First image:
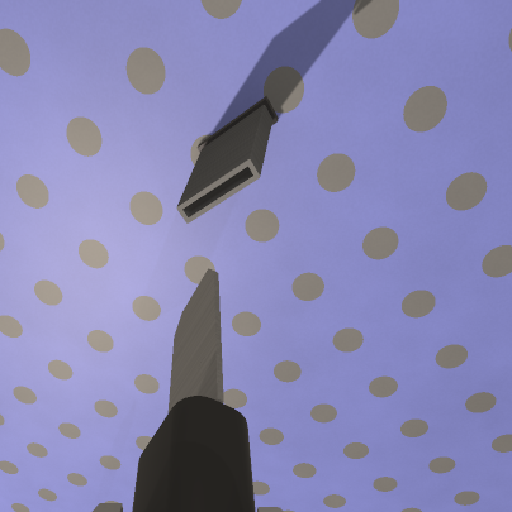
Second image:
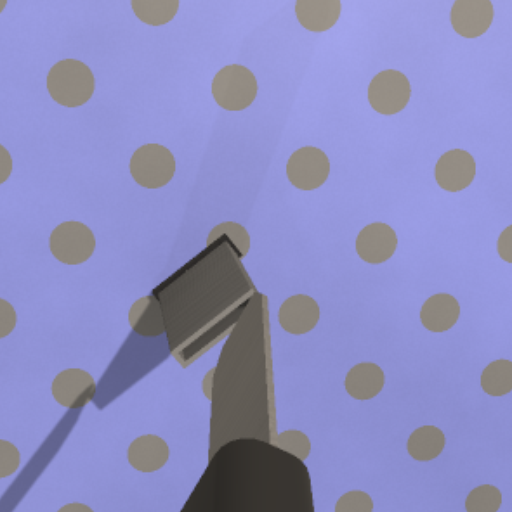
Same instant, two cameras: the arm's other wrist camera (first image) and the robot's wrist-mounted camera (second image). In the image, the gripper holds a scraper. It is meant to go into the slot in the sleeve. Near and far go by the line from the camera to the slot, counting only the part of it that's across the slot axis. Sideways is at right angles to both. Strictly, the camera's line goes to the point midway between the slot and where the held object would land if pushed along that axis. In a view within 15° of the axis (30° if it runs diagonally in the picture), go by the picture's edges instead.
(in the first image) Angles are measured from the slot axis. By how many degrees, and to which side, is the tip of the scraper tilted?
7.0° to the left
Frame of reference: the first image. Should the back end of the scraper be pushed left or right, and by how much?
Left, 7.0°
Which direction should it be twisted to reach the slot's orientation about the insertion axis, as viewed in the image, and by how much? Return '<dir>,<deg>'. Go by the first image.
clockwise,25.6
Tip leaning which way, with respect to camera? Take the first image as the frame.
Away from the camera.
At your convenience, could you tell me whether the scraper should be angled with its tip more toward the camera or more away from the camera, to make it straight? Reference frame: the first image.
Toward
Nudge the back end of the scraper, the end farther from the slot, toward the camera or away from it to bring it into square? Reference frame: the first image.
Away from it
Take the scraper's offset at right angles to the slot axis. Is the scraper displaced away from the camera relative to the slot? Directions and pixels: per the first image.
Yes
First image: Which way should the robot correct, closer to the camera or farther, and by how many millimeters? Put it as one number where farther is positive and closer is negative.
-12.9 mm
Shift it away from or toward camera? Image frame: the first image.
Toward
